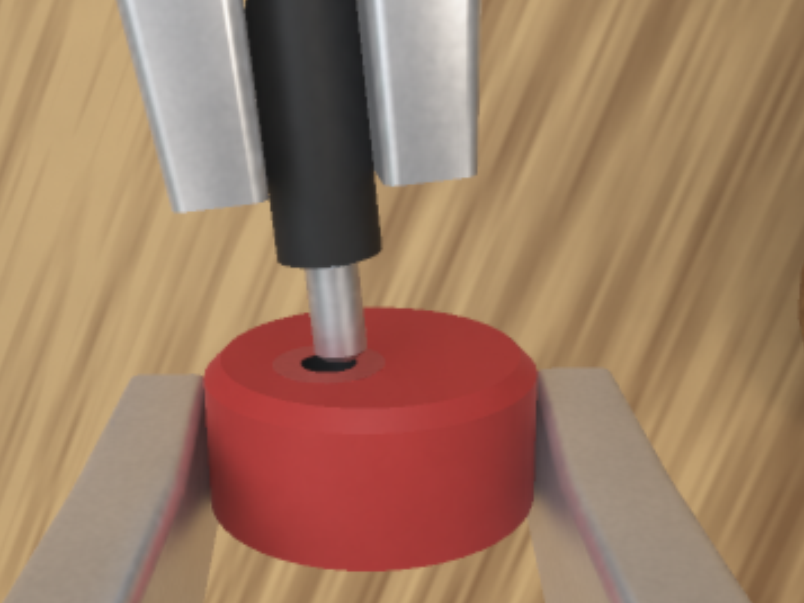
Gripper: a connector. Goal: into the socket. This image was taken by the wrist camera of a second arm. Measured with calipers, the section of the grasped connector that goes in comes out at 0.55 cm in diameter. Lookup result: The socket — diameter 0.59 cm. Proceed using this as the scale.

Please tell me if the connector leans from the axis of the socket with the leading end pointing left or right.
right
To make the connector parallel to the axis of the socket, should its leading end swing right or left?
left
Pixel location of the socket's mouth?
[329, 363]
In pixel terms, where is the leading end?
[341, 356]
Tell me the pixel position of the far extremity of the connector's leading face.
[341, 350]
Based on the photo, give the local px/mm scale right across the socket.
9.6
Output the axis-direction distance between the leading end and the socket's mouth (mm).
1.0 mm
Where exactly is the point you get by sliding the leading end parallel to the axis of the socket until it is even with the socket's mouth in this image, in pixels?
[342, 365]
